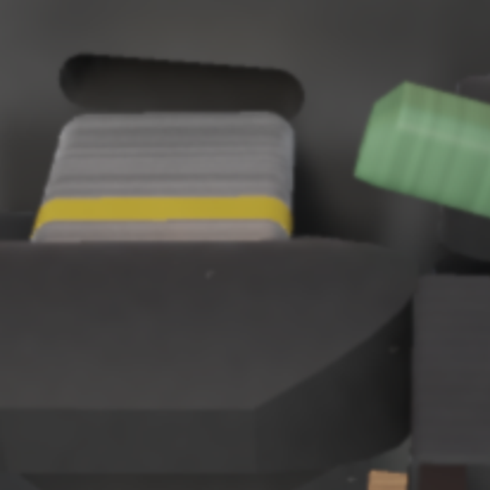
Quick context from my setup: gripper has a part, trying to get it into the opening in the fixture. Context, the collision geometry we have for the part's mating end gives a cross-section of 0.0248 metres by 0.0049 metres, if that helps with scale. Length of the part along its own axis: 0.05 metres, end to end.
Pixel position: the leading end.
(178, 132)
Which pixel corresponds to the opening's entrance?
(180, 88)
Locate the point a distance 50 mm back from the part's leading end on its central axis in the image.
(128, 439)
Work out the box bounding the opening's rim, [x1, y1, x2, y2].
[59, 51, 304, 125]
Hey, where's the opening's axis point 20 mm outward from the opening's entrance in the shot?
(152, 176)
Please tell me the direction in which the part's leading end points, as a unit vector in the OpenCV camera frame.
[0.06, -0.61, 0.79]
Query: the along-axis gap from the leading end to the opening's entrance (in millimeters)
0.8 mm
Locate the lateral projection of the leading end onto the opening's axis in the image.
(179, 92)
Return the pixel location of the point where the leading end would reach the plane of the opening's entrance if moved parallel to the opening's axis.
(179, 129)
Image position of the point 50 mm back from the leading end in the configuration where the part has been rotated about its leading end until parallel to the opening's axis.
(92, 406)
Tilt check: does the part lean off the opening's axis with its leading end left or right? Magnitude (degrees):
Left, 4.1 deg
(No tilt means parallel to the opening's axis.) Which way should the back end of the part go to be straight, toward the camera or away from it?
Toward the camera, by 2.6°.
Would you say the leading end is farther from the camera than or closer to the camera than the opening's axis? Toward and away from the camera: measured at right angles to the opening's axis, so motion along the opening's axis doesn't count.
Farther
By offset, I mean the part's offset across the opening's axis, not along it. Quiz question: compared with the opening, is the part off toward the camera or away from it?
Away from it
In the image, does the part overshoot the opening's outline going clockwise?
No.
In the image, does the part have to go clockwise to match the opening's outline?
Yes.
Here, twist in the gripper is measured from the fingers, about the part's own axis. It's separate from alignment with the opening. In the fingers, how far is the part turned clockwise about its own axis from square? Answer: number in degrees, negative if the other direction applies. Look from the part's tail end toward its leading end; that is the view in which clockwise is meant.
1.1
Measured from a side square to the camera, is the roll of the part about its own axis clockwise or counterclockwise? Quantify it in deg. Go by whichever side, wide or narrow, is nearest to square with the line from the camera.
Counterclockwise, 11.8 deg
